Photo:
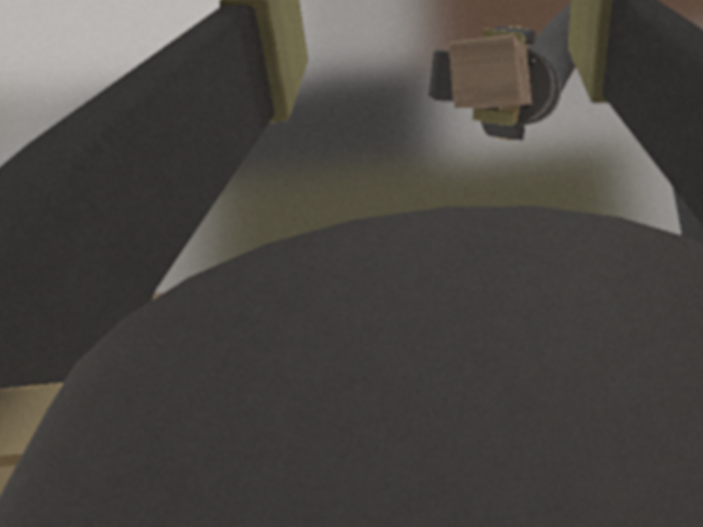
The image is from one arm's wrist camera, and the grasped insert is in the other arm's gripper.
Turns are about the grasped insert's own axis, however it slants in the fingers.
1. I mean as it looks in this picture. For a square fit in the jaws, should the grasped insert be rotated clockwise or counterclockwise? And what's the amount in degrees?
clockwise, 12.5°
